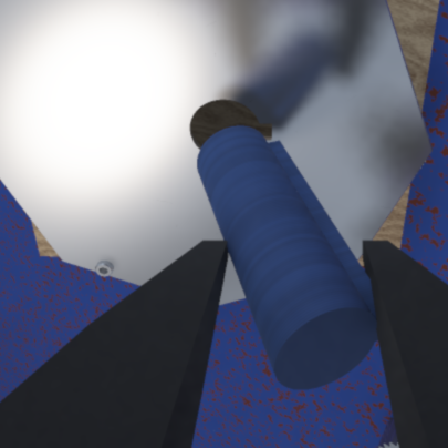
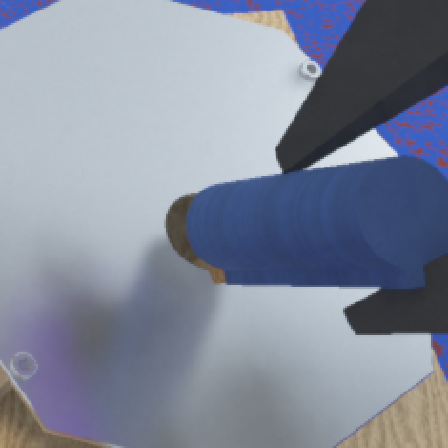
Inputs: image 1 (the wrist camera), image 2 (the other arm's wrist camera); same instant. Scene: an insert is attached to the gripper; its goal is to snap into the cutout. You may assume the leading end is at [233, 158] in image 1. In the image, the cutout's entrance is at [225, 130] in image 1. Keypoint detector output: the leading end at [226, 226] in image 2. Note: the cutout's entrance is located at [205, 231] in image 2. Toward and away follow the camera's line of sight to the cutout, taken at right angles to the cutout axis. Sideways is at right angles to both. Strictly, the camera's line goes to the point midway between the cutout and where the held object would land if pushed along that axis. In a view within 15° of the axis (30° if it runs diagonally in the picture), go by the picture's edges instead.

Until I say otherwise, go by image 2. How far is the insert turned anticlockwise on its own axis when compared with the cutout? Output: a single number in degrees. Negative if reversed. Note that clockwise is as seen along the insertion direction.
2
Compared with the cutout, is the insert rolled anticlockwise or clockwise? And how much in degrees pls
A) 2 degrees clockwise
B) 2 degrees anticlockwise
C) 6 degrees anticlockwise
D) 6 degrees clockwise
B
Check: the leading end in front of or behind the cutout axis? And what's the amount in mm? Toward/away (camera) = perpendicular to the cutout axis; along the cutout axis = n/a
in front, 3 mm
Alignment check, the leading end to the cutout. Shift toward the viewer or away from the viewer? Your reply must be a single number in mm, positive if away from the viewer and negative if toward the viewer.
3
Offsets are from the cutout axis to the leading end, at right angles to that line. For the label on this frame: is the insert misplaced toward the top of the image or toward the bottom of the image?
Bottom
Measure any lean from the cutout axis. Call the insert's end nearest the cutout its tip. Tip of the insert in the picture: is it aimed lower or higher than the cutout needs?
higher
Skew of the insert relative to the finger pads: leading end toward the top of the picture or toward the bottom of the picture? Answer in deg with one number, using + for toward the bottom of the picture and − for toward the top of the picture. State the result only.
-21
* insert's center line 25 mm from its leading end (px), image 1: [262, 217]
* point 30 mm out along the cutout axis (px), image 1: [209, 196]
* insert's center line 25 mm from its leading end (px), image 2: [289, 221]
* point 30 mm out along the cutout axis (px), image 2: [265, 175]
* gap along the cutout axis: 11 mm
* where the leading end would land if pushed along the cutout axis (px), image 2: [204, 245]
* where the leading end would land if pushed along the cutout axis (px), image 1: [237, 135]
